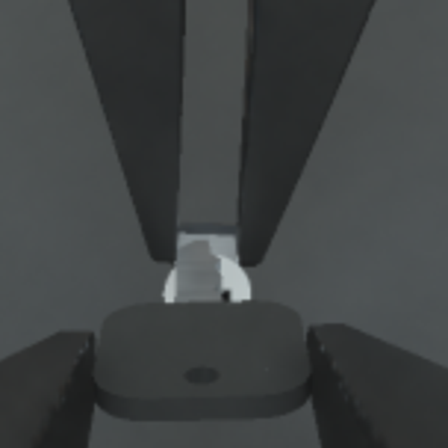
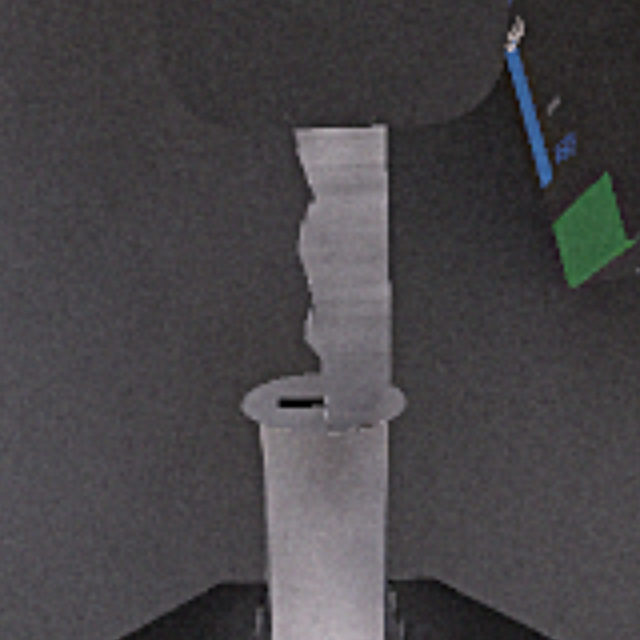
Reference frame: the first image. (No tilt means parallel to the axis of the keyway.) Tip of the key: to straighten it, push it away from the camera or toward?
Away
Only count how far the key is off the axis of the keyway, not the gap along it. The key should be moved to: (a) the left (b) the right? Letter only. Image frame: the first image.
b
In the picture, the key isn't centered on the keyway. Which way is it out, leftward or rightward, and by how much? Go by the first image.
Leftward, 1 mm
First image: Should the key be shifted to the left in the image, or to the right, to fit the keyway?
It should be shifted to the right.
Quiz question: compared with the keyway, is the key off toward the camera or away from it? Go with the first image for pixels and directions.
Toward it
